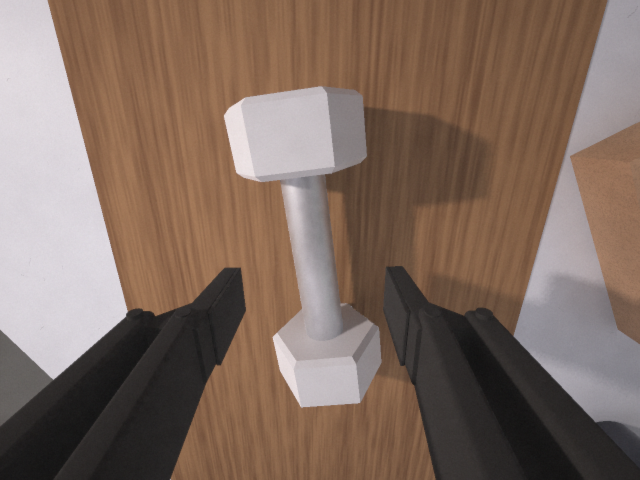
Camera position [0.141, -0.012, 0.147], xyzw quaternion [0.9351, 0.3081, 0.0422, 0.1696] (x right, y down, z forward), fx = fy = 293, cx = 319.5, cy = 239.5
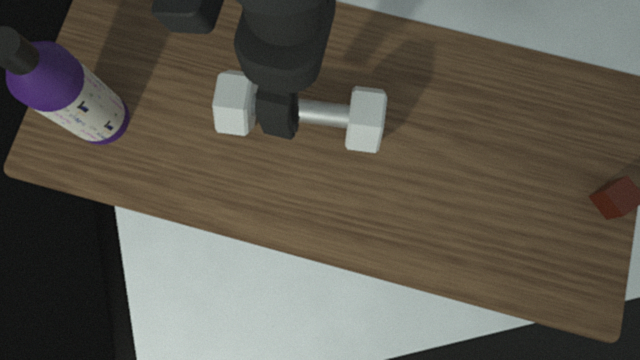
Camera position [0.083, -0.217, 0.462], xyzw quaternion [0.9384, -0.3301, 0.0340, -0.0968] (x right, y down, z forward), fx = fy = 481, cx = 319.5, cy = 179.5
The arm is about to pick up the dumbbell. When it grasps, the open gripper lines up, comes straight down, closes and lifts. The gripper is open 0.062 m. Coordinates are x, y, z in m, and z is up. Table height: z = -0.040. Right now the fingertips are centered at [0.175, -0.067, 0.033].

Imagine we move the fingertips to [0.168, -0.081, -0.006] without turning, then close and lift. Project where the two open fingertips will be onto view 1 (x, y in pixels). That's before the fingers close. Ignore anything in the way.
[239, 264] and [346, 264]

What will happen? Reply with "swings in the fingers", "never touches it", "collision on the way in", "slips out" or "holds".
slips out
